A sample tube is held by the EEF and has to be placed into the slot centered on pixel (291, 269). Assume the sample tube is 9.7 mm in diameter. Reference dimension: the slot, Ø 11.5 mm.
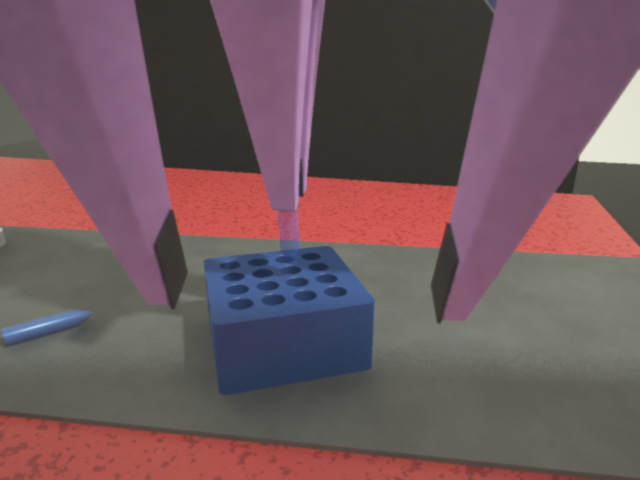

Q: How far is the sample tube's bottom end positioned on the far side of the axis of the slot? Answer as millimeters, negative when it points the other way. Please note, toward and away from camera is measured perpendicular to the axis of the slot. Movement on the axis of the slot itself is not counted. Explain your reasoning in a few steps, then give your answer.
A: Tip at (291, 262), slot at (291, 269)
Gap along the axis ≈ 8.7 mm
Pushed straight in, it lands at (291, 278)
Its miss has a component of 8.6 px nearer to the camera
Scale that way ≈ 0.79 px/mm
Offset = 8.6 / 0.79 = 10.9 mm
=> -10.9
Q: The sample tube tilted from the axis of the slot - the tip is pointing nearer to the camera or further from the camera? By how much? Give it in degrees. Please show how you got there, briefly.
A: If it were straight, the sample tube would be seen about 66° from end-on
It's seen about 63° from end-on
Its tail end leans 66 - 63 = 3° nearer to the camera, so its tip points further from the camera
=> further, 3 degrees
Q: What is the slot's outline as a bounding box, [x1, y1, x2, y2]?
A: [280, 265, 301, 274]
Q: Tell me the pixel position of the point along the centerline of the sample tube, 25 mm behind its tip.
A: (287, 218)
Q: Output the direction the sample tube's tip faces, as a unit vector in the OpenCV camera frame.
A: [0.05, 0.91, 0.42]
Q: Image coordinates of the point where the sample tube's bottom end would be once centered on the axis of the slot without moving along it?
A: (290, 254)
